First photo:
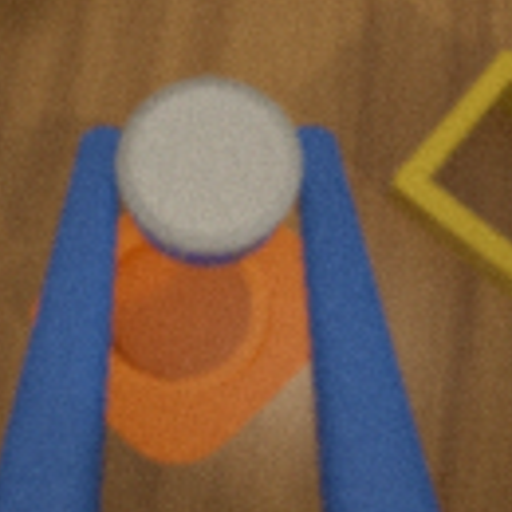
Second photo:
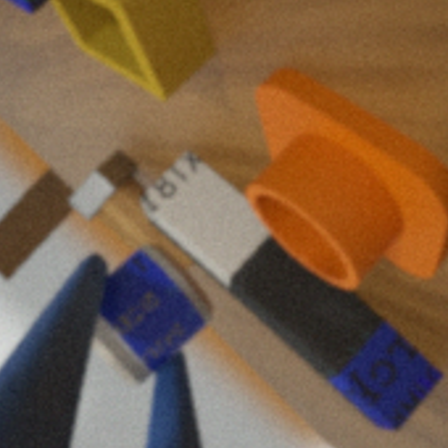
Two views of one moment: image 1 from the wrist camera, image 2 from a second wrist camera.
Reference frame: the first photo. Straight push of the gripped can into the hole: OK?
Not yet. Swing the gripped can's rear end 6° left, pivoting on its leading end. Shift the gripped can 8.1 mm left and 16.9 mm down in the image. Then push it straight in.
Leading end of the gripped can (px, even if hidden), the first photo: [207, 194]
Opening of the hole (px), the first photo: [174, 306]
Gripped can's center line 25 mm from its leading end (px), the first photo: [209, 162]
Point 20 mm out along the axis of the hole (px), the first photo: [157, 298]
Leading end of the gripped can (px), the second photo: [183, 277]
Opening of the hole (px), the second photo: [300, 238]
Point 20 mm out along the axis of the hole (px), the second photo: [241, 302]
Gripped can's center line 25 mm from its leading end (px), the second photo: [106, 346]
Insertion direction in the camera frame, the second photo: [0.68, -0.73, 0.05]
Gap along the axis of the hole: 23.3 mm
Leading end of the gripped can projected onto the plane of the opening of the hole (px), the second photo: [248, 208]
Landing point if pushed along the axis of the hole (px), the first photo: [219, 217]
